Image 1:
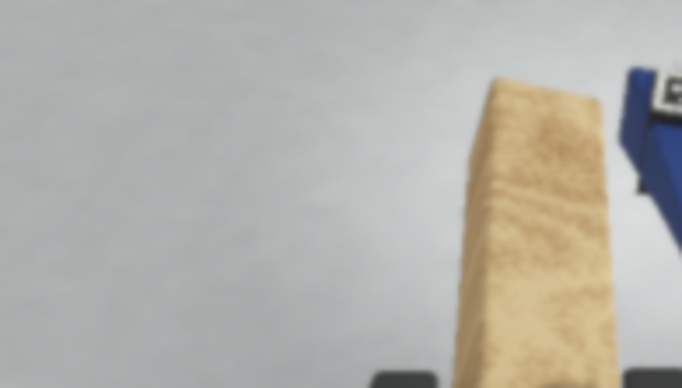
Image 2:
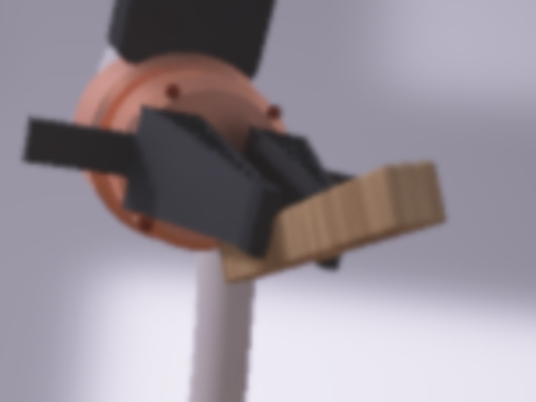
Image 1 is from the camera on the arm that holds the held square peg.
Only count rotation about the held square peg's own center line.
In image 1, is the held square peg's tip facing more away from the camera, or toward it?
away
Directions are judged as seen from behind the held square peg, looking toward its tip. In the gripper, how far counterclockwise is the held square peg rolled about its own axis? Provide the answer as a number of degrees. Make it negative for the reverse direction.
-16
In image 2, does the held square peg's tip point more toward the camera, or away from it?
toward
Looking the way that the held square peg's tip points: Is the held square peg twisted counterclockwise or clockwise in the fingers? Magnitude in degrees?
clockwise, 16°
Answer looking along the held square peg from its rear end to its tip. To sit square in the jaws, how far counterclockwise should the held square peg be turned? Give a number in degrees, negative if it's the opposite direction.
16
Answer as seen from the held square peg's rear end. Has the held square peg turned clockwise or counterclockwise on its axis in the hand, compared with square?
clockwise
